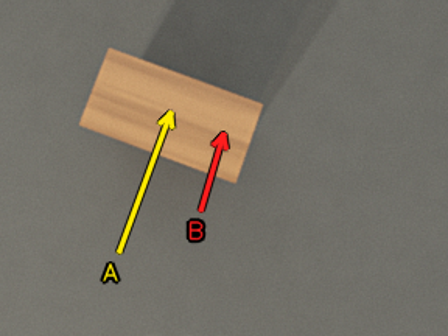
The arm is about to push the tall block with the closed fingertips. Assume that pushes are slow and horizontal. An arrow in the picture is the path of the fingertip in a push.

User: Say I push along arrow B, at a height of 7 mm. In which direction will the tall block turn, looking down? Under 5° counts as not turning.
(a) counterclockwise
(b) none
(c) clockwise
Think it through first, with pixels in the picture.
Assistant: The push goes from (201, 209) to (223, 134).
In the picture, it goes mostly up.
The center of mass is at (173, 121). Projected to the push's height, it's at (175, 126).
The push's line passes right of the center of mass.
Pushing up, right of the center of mass, turns it counterclockwise.
Answer: a
